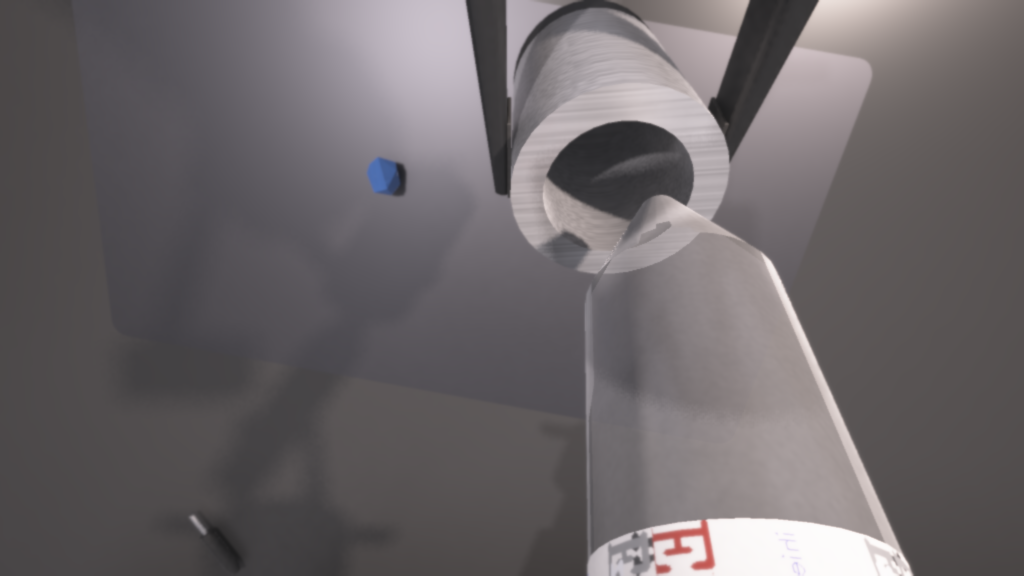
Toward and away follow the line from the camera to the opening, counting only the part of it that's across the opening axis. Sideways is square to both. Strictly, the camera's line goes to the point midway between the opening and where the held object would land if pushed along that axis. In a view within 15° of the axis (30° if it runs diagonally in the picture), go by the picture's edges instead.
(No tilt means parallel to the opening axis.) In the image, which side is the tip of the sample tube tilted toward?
Right
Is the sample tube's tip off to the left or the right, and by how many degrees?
The right, 5°
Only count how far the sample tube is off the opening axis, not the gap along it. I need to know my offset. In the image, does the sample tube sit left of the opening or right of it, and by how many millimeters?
Right of it, 5.9 mm
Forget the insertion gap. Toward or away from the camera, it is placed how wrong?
Too much toward the camera
